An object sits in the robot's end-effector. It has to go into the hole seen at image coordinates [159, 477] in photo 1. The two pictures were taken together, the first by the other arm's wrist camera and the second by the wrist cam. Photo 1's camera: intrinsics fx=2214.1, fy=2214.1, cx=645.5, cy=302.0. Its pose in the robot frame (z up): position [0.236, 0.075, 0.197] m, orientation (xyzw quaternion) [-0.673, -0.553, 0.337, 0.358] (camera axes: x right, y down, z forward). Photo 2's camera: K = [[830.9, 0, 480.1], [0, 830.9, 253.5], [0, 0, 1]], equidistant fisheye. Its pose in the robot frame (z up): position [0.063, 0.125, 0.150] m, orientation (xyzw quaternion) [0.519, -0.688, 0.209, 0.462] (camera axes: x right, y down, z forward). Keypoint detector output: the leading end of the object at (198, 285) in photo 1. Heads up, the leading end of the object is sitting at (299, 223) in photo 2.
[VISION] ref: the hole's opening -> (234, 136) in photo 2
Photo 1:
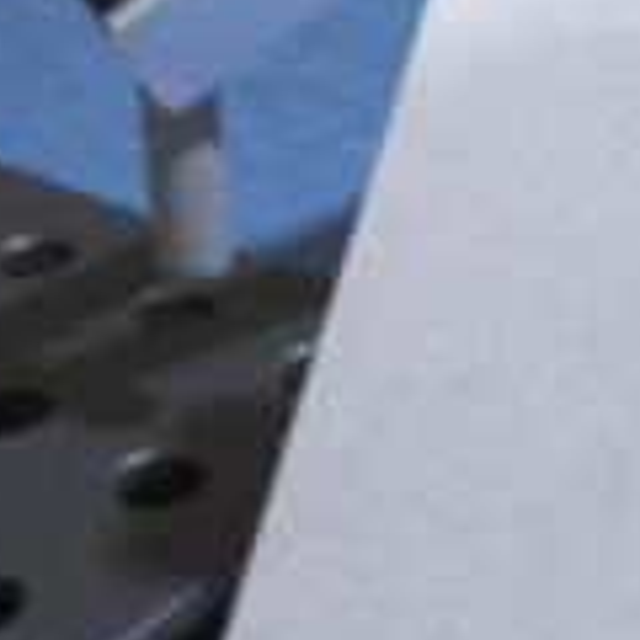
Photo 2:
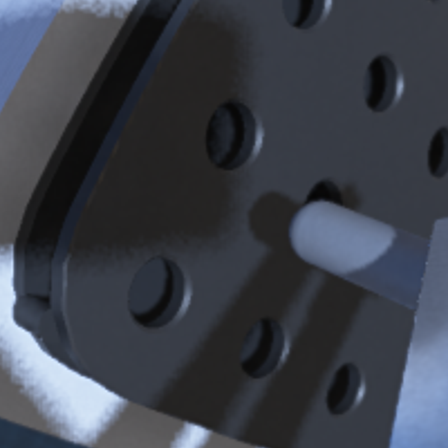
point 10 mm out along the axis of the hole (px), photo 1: (143, 401)
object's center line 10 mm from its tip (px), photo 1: (189, 200)
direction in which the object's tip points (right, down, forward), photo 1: [0.01, 0.91, 0.42]
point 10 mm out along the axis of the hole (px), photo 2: (282, 143)
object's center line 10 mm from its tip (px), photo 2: (354, 247)
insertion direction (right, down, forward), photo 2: [-0.85, -0.19, 0.48]
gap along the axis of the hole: 18.8 mm
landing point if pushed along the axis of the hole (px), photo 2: (206, 202)
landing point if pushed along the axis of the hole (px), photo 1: (225, 428)
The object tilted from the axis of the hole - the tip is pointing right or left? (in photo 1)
left
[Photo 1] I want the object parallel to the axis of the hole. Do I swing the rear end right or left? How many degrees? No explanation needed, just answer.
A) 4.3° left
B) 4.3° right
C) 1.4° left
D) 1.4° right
A
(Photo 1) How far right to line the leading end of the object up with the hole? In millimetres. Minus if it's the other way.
-8.1
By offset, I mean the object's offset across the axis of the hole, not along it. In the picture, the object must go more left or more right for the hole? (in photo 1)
More left
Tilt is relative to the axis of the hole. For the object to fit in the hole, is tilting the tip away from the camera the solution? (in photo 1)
Yes
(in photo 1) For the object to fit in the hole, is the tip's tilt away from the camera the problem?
No
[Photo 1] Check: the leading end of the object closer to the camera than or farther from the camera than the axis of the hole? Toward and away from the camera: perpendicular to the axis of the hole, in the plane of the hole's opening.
farther
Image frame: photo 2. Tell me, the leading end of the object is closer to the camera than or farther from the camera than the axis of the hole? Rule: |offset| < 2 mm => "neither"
closer
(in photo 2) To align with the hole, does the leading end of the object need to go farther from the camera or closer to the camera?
farther
